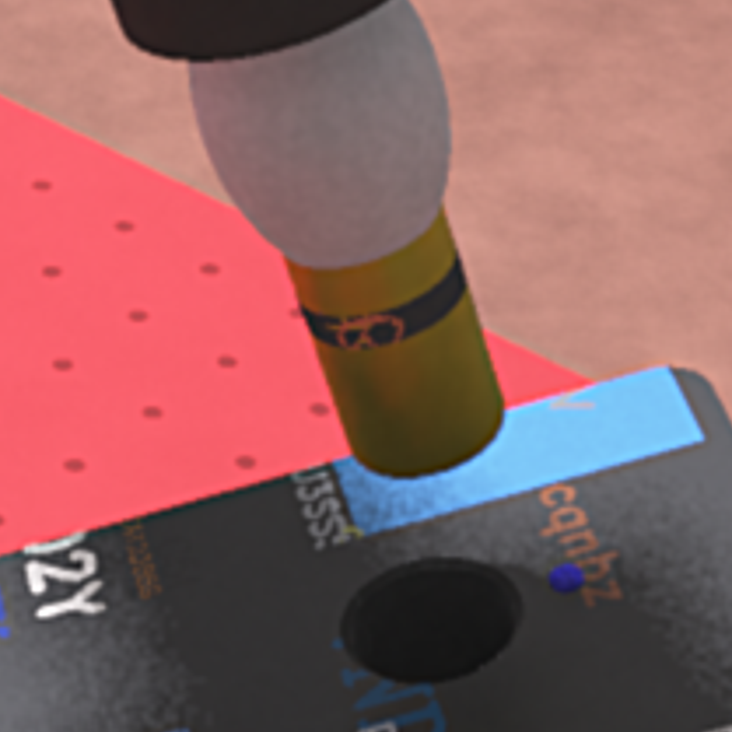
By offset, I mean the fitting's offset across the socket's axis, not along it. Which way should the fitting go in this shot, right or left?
It should go left.

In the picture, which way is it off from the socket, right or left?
right

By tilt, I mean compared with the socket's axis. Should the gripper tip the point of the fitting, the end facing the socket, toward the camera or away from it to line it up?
Away from it

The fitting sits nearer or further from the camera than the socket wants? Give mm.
Further, 3.8 mm.

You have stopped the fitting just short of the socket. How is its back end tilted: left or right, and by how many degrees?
Left, 5°

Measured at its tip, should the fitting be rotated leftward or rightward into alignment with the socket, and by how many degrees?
Leftward, 5°

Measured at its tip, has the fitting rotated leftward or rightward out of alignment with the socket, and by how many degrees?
Rightward, 5°
